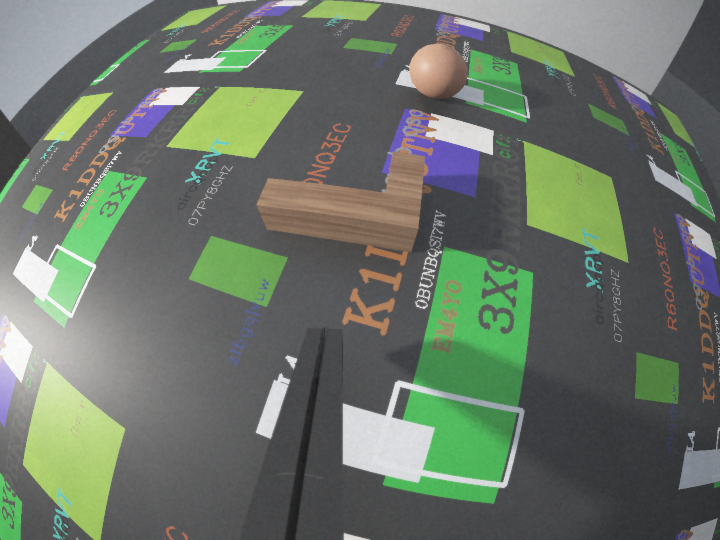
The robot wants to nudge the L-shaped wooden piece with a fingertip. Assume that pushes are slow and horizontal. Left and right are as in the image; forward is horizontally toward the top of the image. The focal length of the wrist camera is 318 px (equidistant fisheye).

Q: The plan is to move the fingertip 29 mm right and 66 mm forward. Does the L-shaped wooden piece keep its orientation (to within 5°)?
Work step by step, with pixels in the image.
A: The push goes from [326, 337] to [387, 210].
In the image, it goes mostly up.
The center of mass is at [358, 206]. Projected to the push's height, it's at [358, 198].
The push's line passes right of the center of mass.
Pushing up, right of the center of mass, turns it counterclockwise.
Answer: No.
